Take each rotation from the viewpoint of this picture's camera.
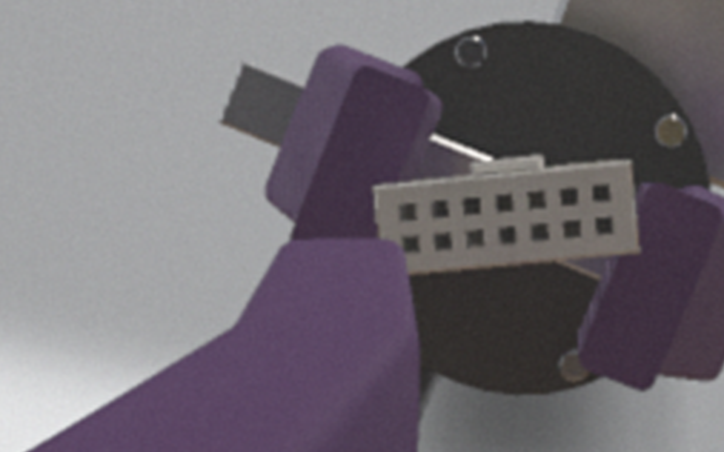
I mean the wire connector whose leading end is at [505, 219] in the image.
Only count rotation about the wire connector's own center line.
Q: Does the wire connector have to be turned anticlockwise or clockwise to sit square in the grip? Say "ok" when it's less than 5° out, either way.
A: clockwise
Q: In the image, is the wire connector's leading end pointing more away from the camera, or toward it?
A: toward
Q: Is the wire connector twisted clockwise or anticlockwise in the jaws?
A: anticlockwise
